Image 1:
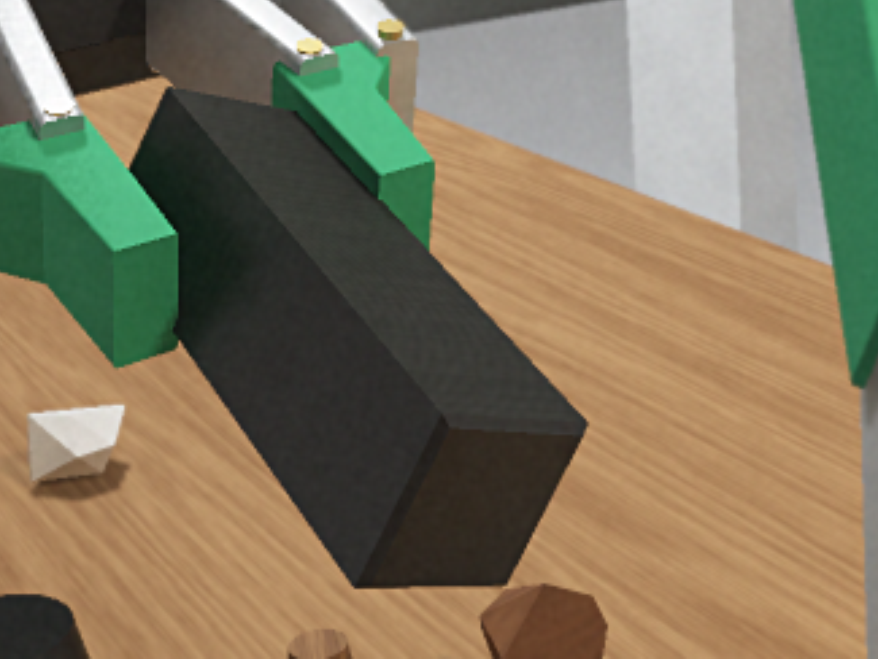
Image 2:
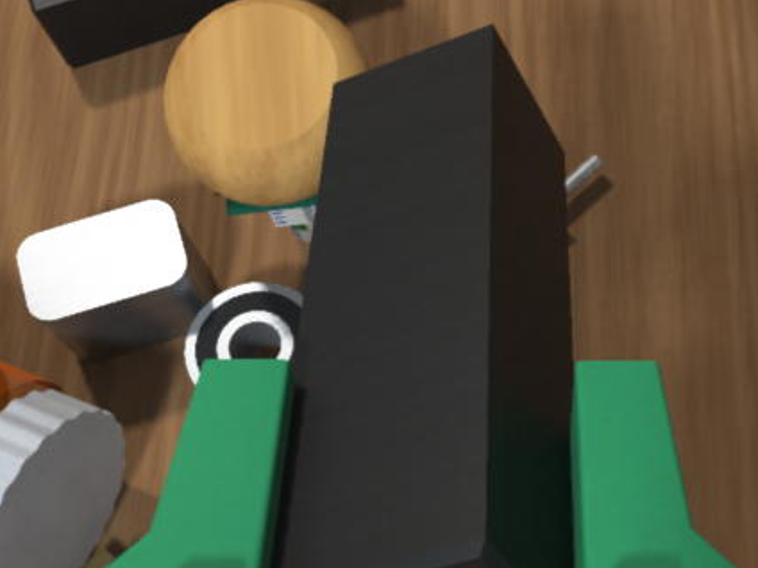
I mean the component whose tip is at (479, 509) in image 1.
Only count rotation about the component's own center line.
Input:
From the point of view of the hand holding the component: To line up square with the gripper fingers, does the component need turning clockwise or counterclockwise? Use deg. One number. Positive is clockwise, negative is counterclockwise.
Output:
+25
